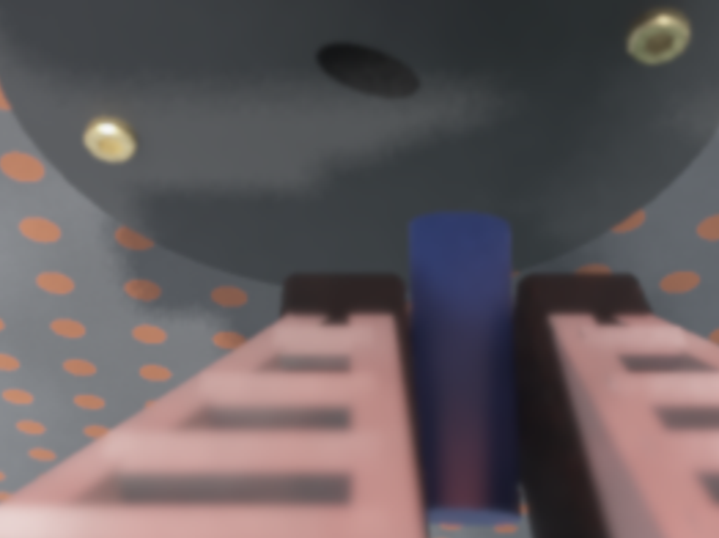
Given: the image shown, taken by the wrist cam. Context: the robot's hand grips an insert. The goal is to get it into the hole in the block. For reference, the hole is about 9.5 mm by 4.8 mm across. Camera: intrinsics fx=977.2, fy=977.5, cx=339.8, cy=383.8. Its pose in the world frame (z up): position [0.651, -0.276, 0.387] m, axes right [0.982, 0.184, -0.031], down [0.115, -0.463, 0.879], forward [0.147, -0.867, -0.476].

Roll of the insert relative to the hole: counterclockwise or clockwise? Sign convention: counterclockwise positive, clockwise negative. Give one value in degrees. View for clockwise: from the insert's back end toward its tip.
26.3
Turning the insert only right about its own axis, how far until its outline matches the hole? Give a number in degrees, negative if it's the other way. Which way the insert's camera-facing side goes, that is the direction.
26.3
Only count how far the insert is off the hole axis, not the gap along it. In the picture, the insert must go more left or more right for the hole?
More left
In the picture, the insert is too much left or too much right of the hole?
Too much right
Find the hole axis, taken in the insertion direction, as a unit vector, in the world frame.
[0.00, 0.00, -1.00]
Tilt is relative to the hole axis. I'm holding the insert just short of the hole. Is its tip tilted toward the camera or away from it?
Toward the camera.
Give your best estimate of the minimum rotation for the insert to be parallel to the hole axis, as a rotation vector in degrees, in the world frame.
[-2, 0, 0]
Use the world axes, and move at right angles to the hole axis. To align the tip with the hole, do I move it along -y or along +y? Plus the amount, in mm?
+y, 5 mm
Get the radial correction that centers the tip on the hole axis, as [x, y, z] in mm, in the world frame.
[-9.1, 4.9, 0.0]
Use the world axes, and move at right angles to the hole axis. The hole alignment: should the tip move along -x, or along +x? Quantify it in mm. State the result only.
-x, 9 mm
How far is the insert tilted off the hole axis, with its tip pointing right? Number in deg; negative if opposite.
0.8
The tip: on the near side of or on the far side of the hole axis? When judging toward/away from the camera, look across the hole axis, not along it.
Far side
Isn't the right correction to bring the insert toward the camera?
Yes
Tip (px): (460, 225)
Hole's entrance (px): (368, 71)
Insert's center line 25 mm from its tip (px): (464, 509)
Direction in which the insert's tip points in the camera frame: [0.04, -0.90, 0.44]
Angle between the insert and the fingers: 25.2°
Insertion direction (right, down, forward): [0.03, -0.88, 0.48]
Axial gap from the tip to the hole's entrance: 11 mm
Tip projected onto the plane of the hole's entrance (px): (456, 129)
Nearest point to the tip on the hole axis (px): (366, 171)
